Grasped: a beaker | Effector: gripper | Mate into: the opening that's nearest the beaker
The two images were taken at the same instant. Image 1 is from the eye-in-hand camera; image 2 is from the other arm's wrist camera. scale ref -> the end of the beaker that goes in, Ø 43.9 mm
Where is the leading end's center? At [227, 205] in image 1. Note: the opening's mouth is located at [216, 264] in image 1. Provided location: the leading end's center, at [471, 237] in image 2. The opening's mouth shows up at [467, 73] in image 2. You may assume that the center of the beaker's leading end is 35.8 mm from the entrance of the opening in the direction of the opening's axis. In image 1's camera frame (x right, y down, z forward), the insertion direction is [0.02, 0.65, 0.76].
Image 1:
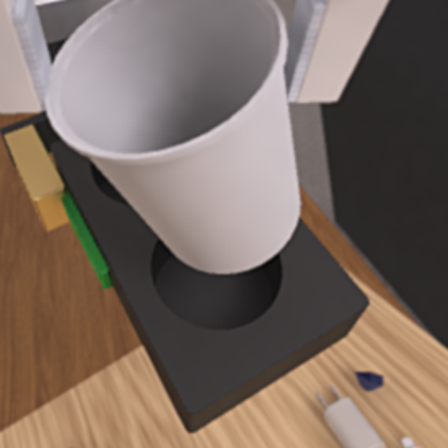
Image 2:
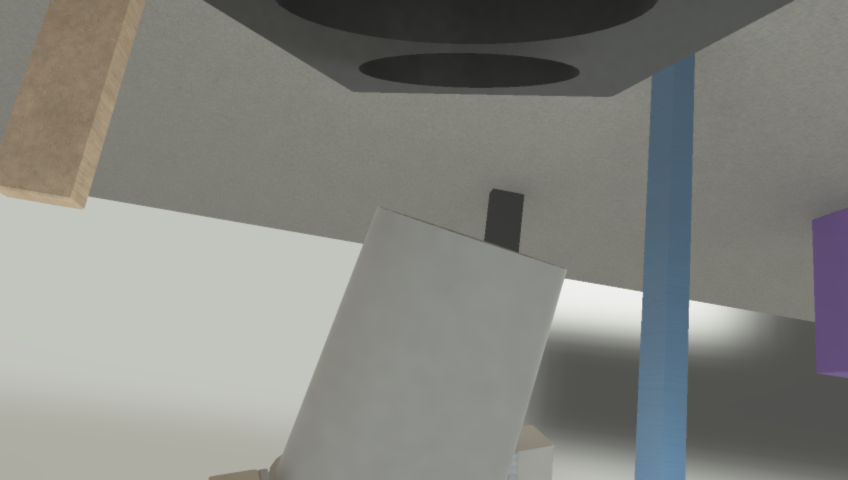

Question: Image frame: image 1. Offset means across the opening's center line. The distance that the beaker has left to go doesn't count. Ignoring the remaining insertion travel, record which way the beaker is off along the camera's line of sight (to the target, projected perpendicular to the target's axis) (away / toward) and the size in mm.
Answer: Away, 1.8 mm
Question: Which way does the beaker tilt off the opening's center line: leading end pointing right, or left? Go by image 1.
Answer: right
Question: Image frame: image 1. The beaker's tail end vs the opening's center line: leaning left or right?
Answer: left
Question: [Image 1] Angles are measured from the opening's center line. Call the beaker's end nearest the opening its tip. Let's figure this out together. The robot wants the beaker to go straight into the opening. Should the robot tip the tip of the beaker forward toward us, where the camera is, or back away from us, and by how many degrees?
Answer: Forward toward us, 6 degrees.
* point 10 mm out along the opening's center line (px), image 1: [217, 251]
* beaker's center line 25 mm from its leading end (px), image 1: [206, 160]
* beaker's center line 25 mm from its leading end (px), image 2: [436, 342]
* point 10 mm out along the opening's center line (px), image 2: [466, 120]
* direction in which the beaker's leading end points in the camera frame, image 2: [0.32, -0.95, -0.04]
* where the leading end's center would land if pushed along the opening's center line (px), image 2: [477, 73]
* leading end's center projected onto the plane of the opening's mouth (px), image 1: [220, 260]
